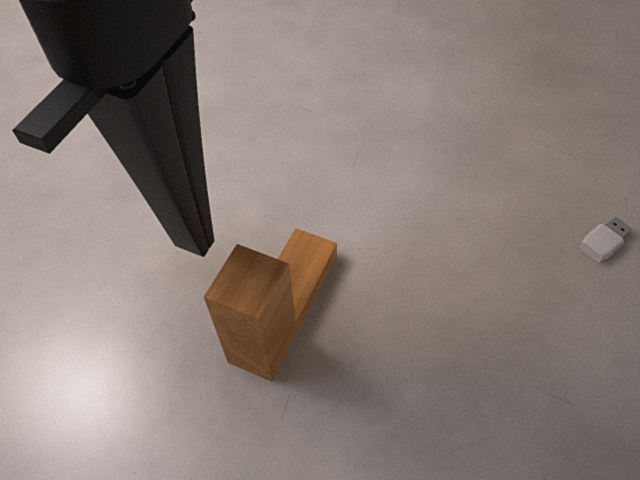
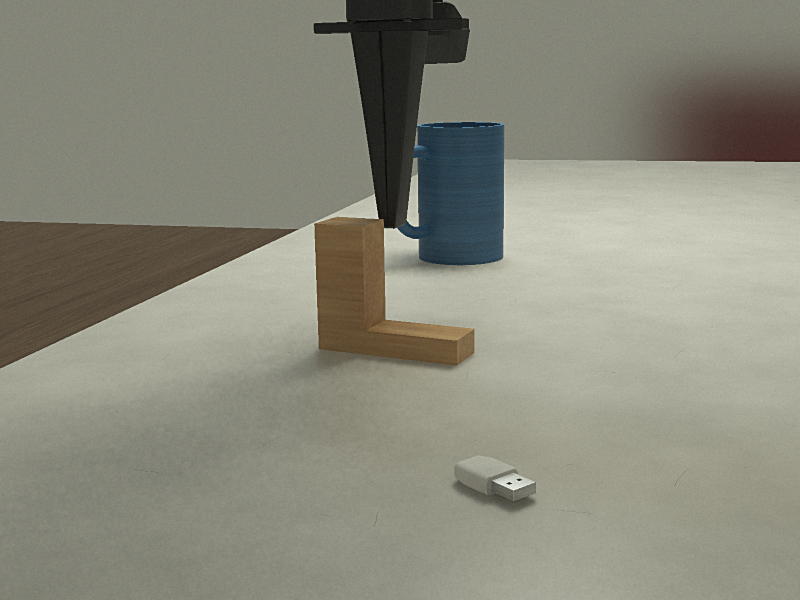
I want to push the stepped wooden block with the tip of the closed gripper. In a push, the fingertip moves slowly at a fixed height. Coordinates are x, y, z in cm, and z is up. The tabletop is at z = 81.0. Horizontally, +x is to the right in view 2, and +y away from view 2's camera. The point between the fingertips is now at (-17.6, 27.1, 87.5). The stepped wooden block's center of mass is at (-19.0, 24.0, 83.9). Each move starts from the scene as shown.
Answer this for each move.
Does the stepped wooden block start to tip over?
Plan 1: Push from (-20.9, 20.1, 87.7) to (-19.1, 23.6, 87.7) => Yes.
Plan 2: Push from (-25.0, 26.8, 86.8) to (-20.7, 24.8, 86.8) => No.
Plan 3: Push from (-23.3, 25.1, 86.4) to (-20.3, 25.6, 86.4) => No.
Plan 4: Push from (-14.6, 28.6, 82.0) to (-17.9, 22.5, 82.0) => No.
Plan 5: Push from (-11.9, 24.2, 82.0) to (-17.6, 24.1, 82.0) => No.
